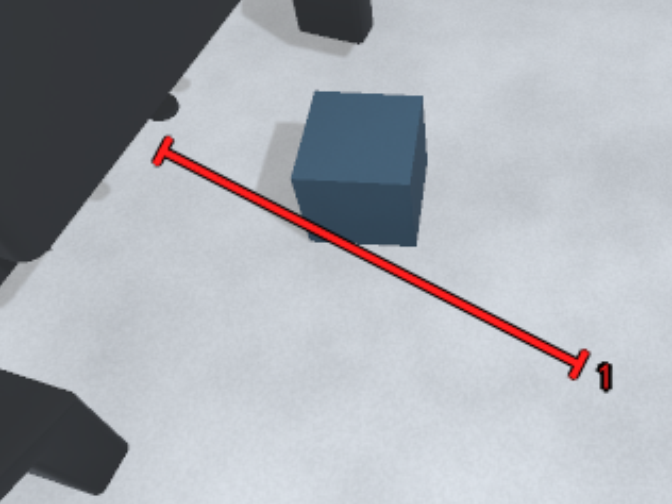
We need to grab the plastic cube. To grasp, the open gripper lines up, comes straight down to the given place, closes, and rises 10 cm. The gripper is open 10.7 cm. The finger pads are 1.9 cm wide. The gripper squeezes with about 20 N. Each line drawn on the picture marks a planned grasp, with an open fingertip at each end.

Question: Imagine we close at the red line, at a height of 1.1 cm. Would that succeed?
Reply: No.
